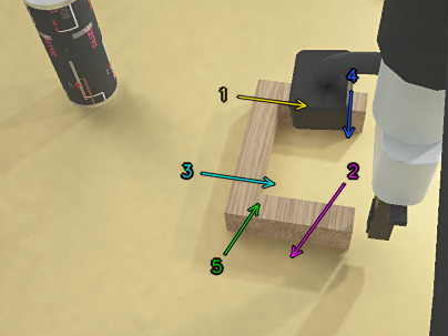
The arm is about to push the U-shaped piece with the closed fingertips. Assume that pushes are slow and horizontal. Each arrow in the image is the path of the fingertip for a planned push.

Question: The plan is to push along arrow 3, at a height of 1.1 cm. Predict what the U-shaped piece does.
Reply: It slides, and turns counterclockwise by about 20° (seen from above).
